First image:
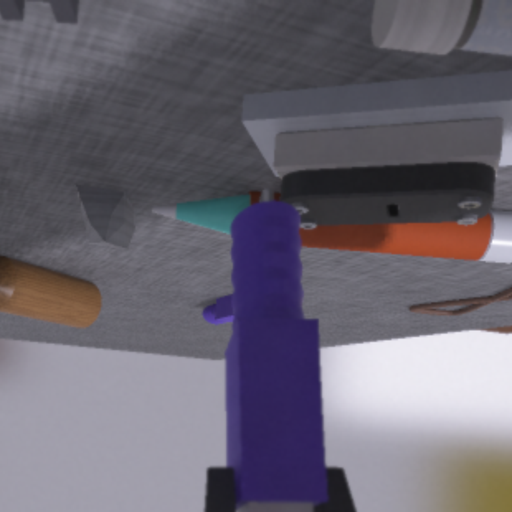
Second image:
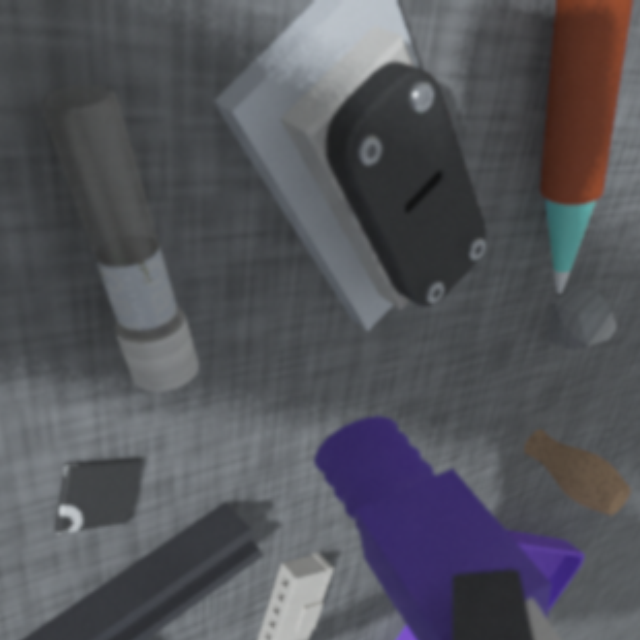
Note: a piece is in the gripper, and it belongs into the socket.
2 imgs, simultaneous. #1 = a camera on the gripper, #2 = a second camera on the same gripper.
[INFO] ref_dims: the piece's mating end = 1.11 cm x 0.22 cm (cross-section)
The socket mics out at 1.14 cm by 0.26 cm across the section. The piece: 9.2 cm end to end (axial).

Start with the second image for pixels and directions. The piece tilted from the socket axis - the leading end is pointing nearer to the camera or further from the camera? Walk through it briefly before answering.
Leading end at (346, 431)
30 mm back along its center line: (408, 515)
If it were straight, that would be at (435, 506)
The difference has a component of 14.7 px nearer to the camera
At about 2.63 px/mm, that's 14.7 / 2.63 = 5.6 mm
Its rear end leans asin(5.6 / 30) = 11° that way, so its leading end points further from the camera
Final answer: Further

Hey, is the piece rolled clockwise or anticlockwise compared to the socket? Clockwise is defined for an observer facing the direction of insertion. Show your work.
Across its leading end, its midline runs from (325, 440) to (367, 423)
Matched to the socket, that would run from (328, 446) to (364, 417)
So it's rolled about 22° clockwise
Final answer: Clockwise

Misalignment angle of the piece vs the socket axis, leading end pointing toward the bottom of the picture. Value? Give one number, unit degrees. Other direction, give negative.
-7
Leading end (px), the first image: (264, 201)
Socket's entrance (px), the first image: (393, 211)
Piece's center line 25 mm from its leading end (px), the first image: (267, 315)
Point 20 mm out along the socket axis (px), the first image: (388, 287)
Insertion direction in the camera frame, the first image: [0.07, -1.00, 0.04]
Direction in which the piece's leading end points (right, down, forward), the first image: [0.00, -0.97, 0.25]
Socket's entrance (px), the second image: (424, 192)
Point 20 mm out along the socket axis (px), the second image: (491, 227)
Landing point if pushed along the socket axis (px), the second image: (317, 407)
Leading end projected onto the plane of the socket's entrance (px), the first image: (267, 148)

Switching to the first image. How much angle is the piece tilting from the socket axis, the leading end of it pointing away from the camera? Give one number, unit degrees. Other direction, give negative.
12

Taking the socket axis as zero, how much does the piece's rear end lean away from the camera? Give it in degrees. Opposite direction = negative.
-12
